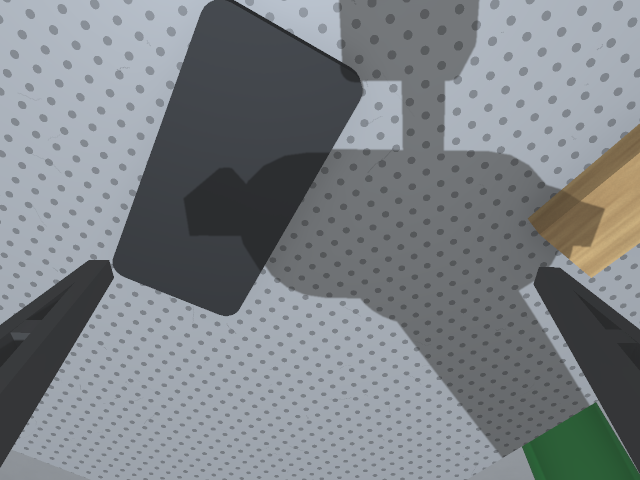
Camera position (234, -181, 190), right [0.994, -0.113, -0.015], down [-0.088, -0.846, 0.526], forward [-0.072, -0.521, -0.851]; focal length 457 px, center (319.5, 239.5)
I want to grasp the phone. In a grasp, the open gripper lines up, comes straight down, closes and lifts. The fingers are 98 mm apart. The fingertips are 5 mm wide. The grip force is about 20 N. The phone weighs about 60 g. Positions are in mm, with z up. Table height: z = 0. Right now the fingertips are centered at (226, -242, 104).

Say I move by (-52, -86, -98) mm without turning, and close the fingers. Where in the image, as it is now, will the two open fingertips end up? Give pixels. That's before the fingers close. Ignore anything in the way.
(149, 302) and (337, 305)

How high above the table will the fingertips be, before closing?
6 mm

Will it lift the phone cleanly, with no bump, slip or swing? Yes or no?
No

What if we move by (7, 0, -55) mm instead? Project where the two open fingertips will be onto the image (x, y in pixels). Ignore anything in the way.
(199, 171) and (493, 175)

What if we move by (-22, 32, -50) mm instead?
(70, 87) and (405, 91)

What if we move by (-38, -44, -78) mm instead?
(136, 254) and (362, 258)

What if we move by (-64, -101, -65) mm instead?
(112, 372) and (317, 376)
